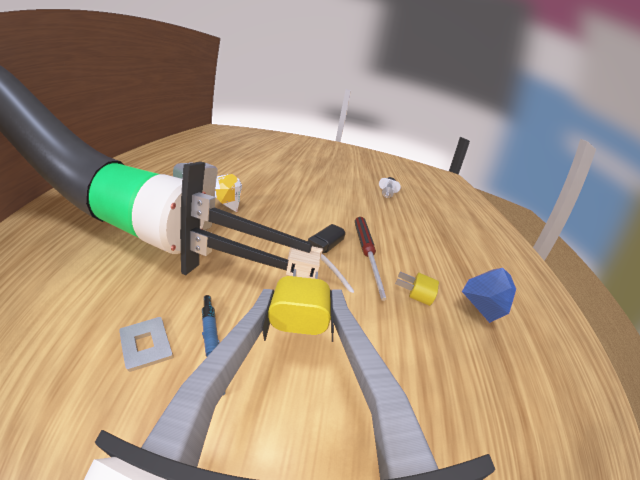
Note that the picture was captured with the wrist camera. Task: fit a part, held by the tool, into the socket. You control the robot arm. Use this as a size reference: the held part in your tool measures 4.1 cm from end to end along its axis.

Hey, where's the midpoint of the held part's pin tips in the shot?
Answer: [305, 274]

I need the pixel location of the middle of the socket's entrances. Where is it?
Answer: [302, 270]

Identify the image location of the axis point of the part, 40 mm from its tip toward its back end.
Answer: [299, 318]

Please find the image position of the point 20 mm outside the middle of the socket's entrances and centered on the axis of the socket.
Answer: [299, 288]

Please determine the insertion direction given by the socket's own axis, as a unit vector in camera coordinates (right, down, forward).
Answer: [0.02, -0.40, 0.91]

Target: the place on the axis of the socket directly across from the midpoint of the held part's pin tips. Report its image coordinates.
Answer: [301, 278]

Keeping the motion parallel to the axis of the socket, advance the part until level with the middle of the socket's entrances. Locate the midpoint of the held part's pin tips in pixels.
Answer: [306, 266]

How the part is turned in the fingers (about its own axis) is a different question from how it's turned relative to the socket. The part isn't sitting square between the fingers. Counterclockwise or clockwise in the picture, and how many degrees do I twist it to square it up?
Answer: Counterclockwise, 6°

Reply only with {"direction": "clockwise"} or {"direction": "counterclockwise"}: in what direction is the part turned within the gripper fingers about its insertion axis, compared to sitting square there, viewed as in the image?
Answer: {"direction": "clockwise"}

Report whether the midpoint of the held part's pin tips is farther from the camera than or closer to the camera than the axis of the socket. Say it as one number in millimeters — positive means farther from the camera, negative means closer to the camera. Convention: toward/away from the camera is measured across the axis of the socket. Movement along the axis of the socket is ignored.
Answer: -3.0

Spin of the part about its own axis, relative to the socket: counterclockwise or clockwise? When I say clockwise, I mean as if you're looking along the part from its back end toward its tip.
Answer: counterclockwise

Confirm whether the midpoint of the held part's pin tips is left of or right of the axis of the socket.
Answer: right

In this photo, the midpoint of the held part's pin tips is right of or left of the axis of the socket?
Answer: right

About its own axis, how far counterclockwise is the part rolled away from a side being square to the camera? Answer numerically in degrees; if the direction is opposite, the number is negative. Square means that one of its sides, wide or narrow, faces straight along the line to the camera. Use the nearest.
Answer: 3

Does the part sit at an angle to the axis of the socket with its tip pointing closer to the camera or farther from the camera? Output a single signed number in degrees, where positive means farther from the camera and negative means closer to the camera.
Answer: 0
